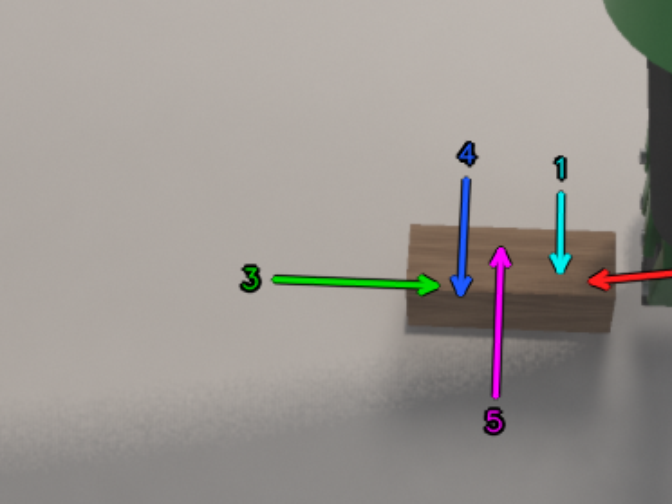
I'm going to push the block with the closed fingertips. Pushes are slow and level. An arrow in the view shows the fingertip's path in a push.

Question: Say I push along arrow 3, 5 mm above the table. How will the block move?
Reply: It slides along with almost no turn.

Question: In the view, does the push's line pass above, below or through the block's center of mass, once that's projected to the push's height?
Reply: Through it

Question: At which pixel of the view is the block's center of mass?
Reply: (510, 279)

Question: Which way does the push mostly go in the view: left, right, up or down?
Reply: right

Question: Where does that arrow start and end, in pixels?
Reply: From (275, 279) to (435, 285)
